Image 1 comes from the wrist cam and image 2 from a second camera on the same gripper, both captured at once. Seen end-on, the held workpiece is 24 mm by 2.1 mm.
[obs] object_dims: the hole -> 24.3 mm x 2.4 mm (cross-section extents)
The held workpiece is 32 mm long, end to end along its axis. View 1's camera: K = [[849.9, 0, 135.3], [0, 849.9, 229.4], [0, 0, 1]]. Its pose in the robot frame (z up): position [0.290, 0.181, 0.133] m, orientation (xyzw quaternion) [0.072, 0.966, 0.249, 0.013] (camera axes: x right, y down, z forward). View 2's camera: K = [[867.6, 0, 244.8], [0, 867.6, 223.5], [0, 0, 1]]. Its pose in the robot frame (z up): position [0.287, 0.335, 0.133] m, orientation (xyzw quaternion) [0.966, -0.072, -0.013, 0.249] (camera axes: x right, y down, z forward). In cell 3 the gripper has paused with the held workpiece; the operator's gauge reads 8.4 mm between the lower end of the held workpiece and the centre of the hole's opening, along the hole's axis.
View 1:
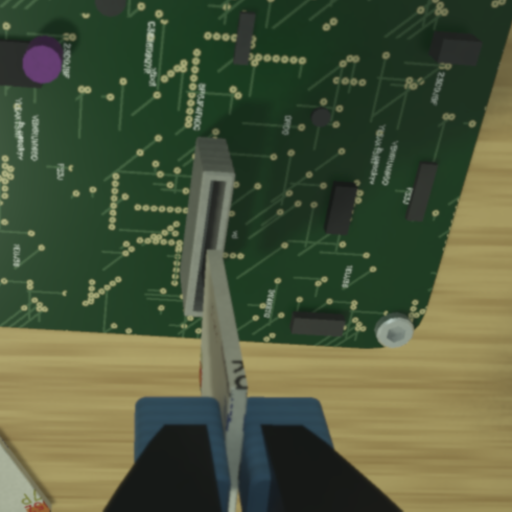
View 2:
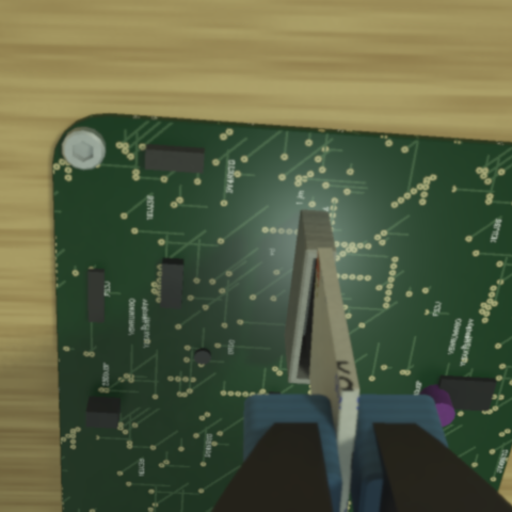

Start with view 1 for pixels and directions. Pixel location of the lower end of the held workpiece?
(209, 315)
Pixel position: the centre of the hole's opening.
(208, 249)
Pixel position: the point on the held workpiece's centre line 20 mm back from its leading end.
(222, 400)
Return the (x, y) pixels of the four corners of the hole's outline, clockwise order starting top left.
(210, 180), (226, 181), (207, 312), (192, 311)
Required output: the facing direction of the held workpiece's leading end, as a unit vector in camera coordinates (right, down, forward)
[-0.01, -0.48, 0.88]
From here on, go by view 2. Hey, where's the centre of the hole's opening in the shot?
(311, 321)
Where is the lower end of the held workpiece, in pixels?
(320, 315)
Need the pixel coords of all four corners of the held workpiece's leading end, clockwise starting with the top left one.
(317, 247), (331, 247), (322, 377), (309, 377)
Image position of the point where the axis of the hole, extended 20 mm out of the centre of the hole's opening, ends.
(322, 401)
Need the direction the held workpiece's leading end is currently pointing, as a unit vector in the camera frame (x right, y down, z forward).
[-0.01, -0.48, 0.88]
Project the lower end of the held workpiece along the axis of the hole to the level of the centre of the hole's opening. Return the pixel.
(315, 284)
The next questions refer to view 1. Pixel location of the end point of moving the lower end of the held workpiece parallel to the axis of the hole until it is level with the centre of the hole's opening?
(204, 286)
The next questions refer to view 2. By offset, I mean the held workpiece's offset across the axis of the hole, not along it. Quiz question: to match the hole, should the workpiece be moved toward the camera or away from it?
Away from it
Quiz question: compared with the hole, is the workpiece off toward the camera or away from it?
Toward it
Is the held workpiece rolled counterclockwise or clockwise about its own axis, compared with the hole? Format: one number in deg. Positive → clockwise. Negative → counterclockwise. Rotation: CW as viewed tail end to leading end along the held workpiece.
-4
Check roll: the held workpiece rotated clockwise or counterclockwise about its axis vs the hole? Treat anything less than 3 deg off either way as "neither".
counterclockwise
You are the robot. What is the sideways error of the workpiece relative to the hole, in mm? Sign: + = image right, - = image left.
+1.5 mm
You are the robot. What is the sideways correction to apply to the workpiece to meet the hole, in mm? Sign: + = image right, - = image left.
-1.5 mm
